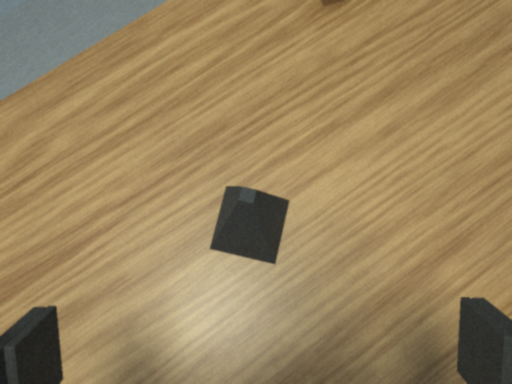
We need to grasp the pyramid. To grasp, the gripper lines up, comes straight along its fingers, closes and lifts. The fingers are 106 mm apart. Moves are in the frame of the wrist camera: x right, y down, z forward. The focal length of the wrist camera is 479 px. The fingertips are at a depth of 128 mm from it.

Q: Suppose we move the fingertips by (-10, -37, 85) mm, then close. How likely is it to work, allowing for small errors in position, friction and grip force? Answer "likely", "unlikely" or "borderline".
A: likely

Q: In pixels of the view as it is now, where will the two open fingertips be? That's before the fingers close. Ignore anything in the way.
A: (116, 198) and (355, 193)

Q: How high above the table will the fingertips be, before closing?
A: 36 mm
